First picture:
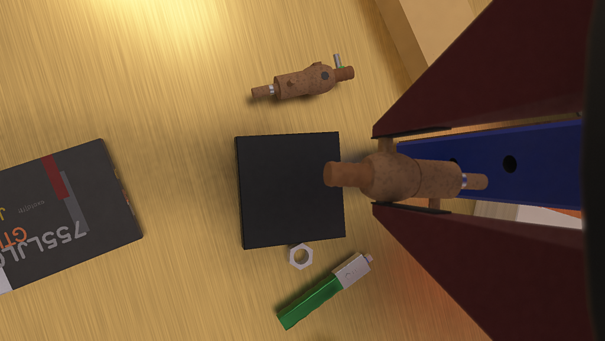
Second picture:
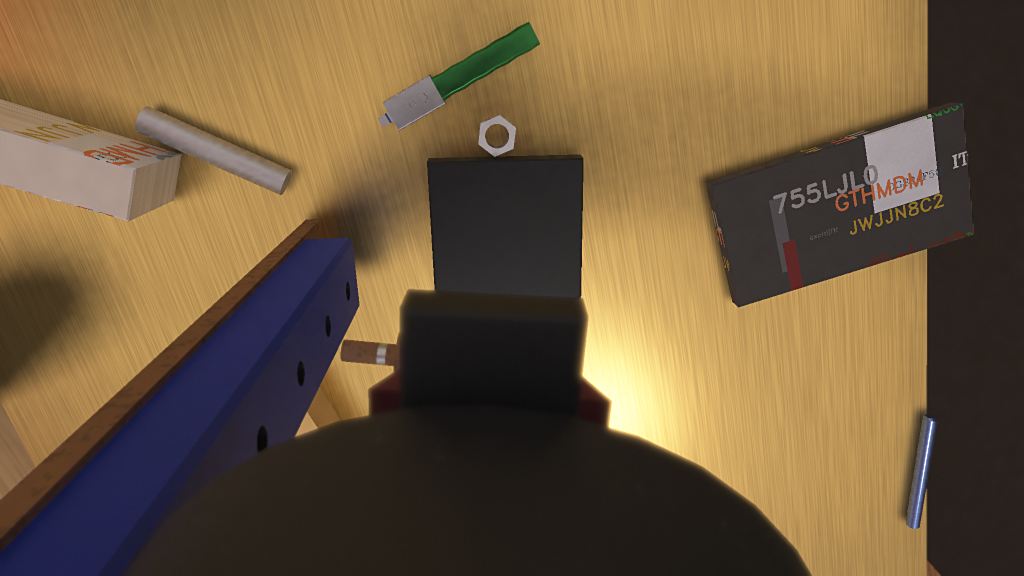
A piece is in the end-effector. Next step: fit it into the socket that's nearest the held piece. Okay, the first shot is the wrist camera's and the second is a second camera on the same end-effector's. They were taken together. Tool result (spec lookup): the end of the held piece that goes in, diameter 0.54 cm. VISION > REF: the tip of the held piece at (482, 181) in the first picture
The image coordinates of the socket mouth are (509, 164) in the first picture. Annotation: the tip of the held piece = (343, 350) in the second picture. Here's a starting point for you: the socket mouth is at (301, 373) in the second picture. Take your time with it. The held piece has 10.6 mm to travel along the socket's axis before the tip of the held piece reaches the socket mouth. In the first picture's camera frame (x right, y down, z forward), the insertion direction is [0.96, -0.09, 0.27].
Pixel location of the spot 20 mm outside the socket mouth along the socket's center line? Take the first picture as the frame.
(460, 169)
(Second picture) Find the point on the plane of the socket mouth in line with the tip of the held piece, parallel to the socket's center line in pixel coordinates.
(299, 352)
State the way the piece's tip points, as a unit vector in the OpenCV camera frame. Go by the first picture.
[0.95, 0.05, 0.31]
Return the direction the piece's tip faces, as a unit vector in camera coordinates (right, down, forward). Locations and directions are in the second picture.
[-0.99, -0.10, -0.04]
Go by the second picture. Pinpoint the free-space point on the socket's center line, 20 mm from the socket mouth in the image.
(383, 369)
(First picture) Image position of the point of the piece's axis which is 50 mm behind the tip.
(348, 174)
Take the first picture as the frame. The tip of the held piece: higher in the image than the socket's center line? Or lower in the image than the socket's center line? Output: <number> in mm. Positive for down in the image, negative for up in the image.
5
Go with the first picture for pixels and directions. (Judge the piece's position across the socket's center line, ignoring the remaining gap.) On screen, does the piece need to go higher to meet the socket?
Yes
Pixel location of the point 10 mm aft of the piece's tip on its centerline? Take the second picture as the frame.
(384, 354)
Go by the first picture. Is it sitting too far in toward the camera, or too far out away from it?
Too far out away from it
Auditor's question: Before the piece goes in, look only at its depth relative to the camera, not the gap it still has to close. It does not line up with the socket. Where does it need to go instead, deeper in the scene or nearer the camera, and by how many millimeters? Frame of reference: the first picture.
Nearer the camera, 2 mm
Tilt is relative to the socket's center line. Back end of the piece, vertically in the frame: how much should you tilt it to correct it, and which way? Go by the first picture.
8°, down
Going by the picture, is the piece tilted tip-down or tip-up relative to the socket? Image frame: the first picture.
tip-down
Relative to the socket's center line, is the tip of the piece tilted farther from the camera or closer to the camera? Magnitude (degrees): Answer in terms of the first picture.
farther, 3°
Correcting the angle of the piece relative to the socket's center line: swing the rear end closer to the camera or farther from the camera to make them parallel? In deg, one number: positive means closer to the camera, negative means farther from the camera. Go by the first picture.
-3
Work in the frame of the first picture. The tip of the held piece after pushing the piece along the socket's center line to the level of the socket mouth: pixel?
(507, 179)
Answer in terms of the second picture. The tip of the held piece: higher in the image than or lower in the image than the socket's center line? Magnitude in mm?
higher, 5 mm
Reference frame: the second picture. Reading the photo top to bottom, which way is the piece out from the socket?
Toward the top
